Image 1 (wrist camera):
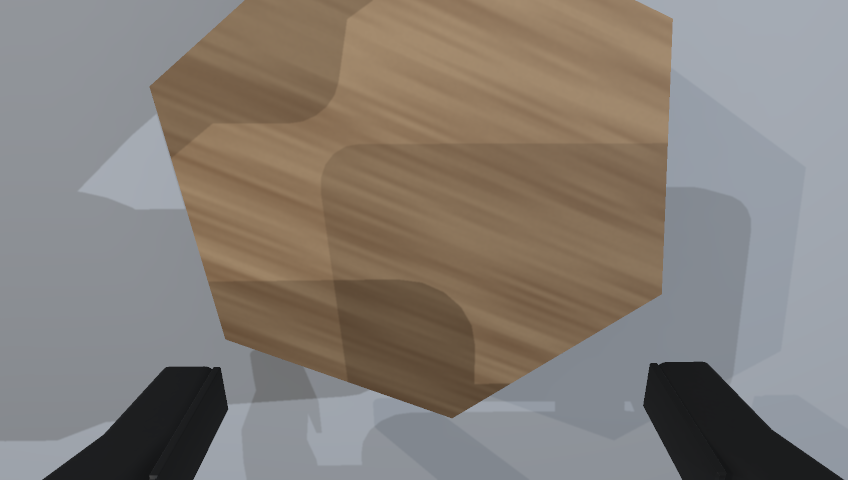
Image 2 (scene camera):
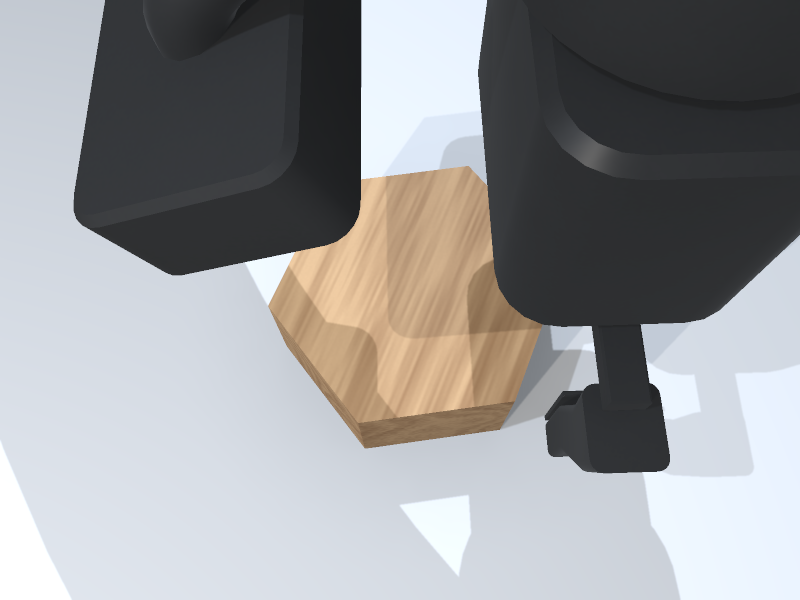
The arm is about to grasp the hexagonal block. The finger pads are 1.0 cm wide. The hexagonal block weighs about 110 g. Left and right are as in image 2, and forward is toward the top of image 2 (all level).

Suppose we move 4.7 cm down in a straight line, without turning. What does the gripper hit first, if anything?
The table
